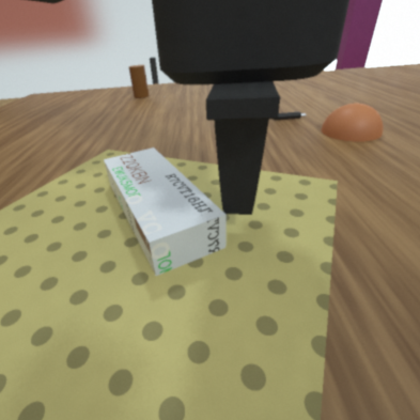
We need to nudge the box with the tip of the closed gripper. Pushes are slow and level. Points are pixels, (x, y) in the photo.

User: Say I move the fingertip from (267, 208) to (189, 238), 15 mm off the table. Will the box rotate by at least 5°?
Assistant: Yes.
